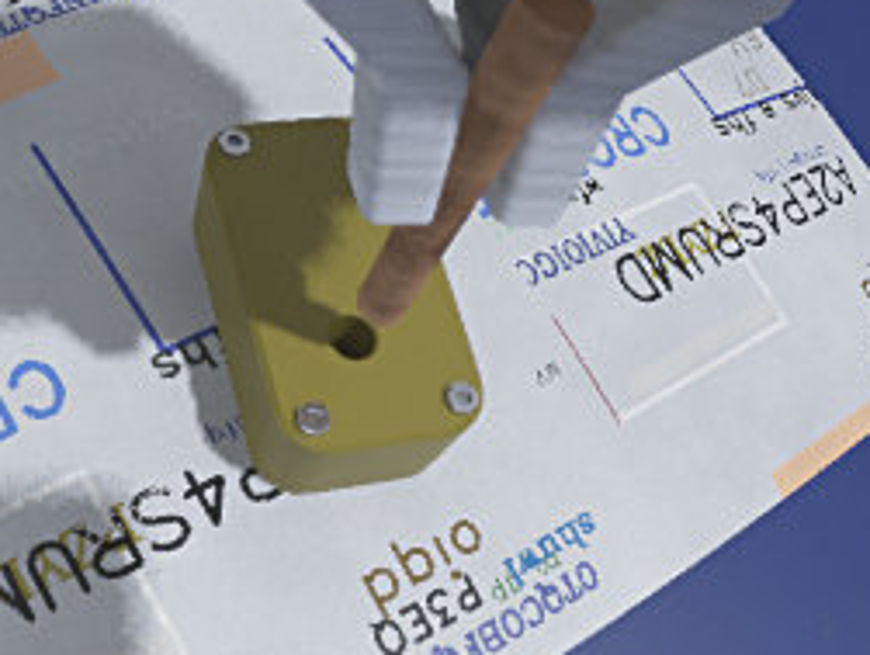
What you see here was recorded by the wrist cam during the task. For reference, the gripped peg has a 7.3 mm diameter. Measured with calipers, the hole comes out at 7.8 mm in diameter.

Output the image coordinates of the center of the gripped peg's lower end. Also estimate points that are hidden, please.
(381, 303)

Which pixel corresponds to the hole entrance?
(353, 336)

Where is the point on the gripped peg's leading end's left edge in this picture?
(356, 302)

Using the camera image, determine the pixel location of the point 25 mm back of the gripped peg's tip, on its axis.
(430, 220)

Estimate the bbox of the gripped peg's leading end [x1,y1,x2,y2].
[356, 280, 404, 326]

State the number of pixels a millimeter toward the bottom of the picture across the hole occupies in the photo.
5.7

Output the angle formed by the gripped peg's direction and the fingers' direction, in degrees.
17

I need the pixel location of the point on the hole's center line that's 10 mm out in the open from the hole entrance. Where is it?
(369, 307)

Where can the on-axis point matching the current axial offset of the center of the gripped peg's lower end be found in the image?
(377, 295)

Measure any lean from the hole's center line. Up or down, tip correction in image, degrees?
Down 3°

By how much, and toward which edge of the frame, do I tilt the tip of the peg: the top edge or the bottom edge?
3° toward the bottom edge

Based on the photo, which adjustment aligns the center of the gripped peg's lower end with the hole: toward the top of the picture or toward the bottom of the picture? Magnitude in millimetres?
1 mm up

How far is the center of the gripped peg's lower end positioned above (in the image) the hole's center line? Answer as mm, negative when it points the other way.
-1

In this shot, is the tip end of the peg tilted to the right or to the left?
It's tilted to the right.

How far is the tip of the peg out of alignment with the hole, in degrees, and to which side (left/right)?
2 degrees, right

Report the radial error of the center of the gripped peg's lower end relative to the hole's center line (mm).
1
